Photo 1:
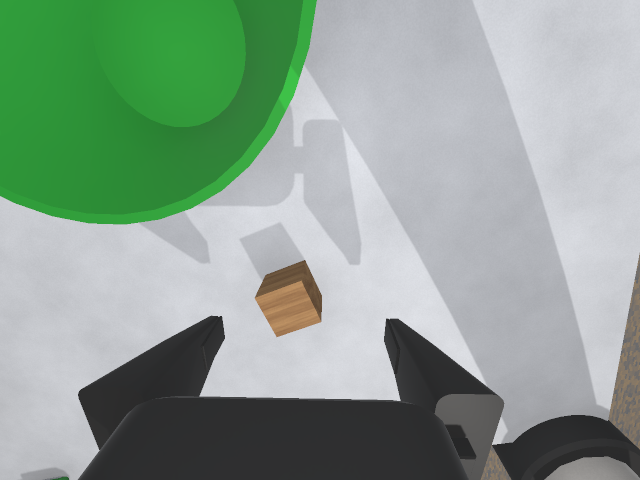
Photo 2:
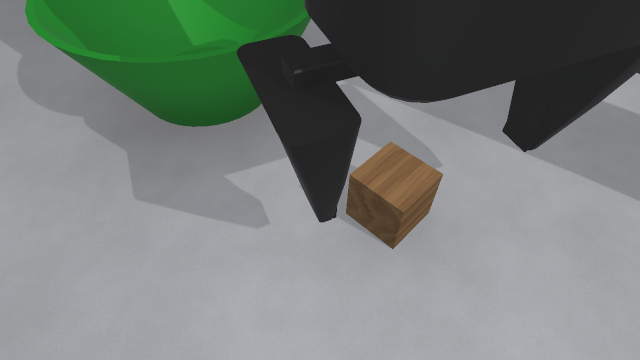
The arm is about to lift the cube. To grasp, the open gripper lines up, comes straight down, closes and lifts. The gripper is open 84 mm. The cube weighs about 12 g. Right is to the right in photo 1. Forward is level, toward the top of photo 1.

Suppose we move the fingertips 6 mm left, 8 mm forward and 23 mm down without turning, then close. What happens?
It's held firmly, and lifts cleanly.

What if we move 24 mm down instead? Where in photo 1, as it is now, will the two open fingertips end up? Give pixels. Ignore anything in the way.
[238, 302] and [376, 304]
